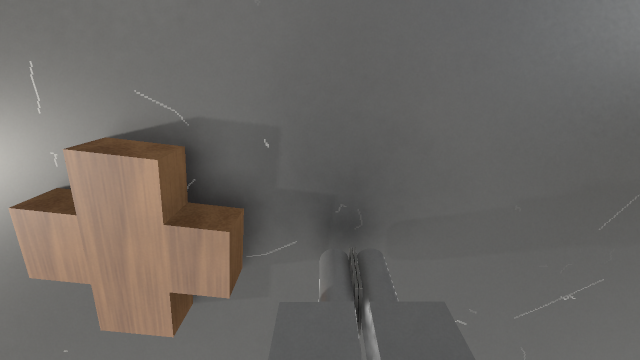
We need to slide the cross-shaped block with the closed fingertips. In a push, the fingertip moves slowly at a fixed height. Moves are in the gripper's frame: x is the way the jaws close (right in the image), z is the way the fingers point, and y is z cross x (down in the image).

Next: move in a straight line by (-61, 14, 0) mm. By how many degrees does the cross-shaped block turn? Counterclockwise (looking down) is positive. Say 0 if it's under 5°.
-22
